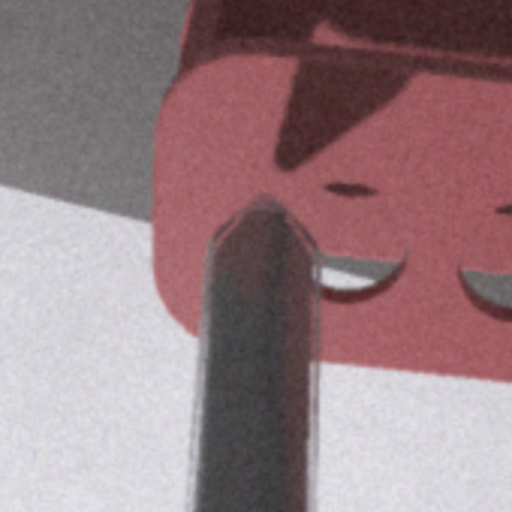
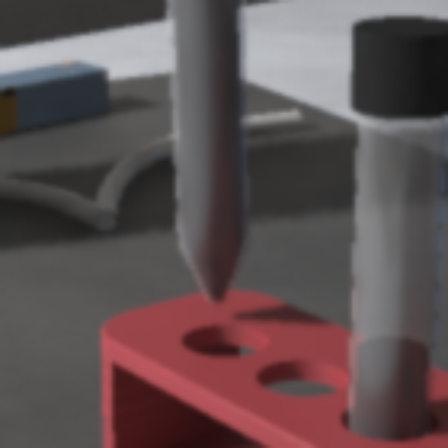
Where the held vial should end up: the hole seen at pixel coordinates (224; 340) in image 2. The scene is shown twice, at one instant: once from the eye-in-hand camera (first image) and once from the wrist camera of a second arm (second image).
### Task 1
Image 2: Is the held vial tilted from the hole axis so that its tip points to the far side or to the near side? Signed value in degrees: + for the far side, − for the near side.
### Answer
6

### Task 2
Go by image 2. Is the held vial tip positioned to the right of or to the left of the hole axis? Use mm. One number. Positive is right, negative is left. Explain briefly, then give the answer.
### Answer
Tip at (216, 301), hole at (224, 340)
Gap along the axis ≈ 3.2 mm
Pushed straight in, it lands at (216, 318)
Its miss has a component of 8.0 px left
Scale that way ≈ 5.8 px/mm
Offset = 8.0 / 5.8 = 1.4 mm
So: -1.4

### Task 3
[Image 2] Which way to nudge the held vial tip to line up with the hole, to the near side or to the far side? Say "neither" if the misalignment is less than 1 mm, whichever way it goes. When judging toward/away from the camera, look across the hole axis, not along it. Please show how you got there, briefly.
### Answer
Image 2: tip at (216, 301), hole at (224, 340)
Image 1: tip at (266, 204), hole at (345, 244)
Let g be the gap along the axis, d the offset away from image 2's camera, and s the offset to the right in image 2
s ≈ -1.4 mm
In image 2 it looks 6.9 mm out along the axis: 0.93 g + 0.37 d = 6.9
In image 1 it looks -9.0 mm across the axis (right is positive): -0.78 d + 0.62 s = -9.0
Solving: g = 3.3 mm, d = 10.4 mm
So: Near side
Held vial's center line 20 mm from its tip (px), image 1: (260, 314)
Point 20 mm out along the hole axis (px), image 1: (336, 337)
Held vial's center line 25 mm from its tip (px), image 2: (211, 167)
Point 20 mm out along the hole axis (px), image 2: (225, 228)
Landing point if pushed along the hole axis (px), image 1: (268, 191)
